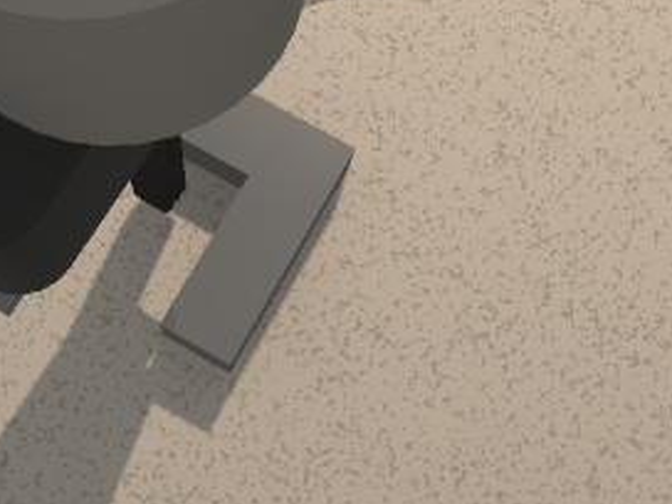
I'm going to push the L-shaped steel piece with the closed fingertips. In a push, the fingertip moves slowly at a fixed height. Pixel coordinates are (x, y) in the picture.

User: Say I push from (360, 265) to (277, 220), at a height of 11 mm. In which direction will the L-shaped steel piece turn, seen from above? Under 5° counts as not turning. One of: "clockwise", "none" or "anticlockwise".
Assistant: none
